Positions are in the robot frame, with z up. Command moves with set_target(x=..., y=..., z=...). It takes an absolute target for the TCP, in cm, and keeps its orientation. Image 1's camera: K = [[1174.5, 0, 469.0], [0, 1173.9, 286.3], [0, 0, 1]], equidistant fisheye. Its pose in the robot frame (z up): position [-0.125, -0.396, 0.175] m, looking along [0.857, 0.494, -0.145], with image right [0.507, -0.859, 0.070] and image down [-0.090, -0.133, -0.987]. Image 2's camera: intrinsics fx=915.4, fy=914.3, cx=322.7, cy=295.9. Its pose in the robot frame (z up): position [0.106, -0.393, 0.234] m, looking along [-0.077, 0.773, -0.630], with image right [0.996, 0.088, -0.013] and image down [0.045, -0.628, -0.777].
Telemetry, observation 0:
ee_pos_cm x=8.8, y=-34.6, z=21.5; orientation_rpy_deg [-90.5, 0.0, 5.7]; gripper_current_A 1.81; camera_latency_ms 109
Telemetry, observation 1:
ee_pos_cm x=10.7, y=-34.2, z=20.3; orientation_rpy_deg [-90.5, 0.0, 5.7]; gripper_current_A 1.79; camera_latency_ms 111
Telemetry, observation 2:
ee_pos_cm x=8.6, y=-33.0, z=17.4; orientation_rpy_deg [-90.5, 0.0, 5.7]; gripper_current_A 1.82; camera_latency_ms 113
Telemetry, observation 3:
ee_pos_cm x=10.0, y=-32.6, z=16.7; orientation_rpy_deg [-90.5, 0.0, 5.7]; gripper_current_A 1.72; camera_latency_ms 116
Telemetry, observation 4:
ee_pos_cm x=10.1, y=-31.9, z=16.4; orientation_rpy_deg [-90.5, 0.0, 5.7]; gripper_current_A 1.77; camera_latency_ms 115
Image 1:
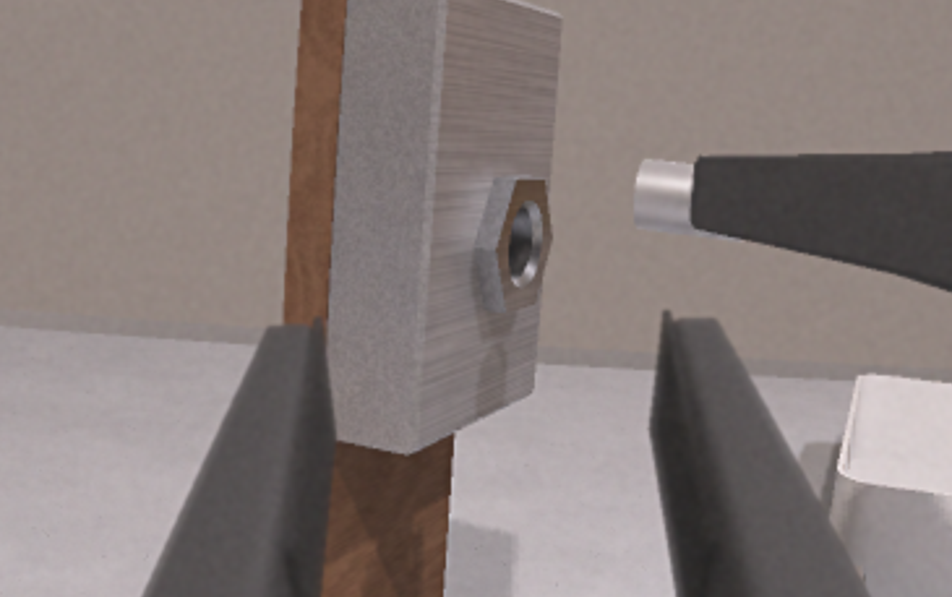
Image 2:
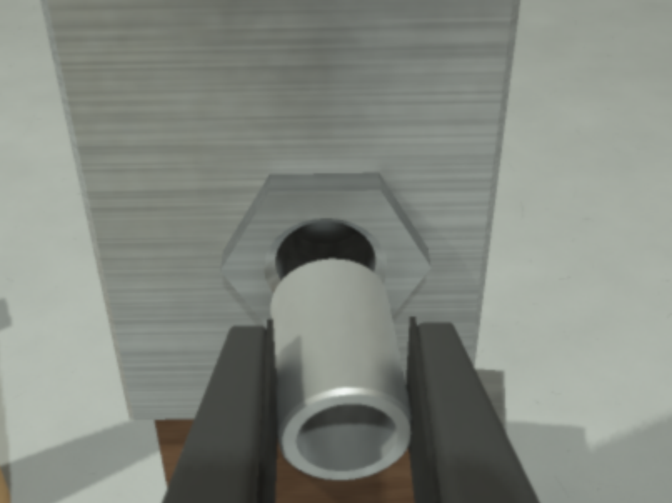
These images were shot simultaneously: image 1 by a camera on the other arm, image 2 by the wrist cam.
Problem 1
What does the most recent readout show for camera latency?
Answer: 115 ms
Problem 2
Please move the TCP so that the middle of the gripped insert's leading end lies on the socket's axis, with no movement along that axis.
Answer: set_target(x=10.1, y=-31.9, z=15.1)
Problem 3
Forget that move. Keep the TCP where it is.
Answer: set_target(x=10.1, y=-31.9, z=16.4)
